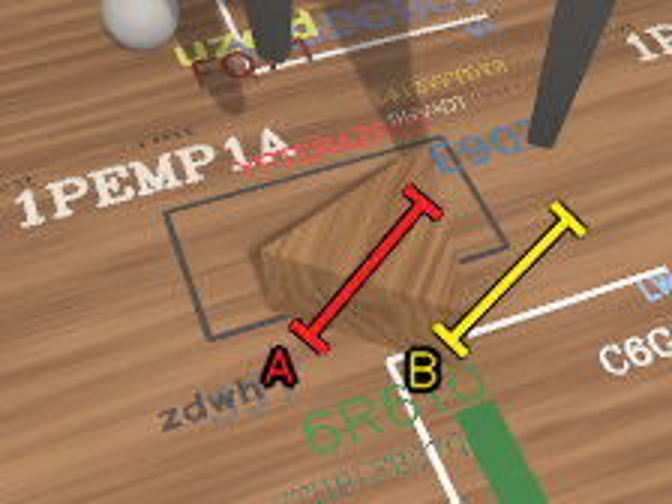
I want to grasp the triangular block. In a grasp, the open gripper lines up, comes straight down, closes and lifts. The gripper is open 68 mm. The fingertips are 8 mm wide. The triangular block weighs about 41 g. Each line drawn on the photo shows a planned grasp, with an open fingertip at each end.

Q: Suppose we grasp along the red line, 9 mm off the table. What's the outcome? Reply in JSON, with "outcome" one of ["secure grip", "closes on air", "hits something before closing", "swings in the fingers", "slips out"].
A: {"outcome": "hits something before closing"}
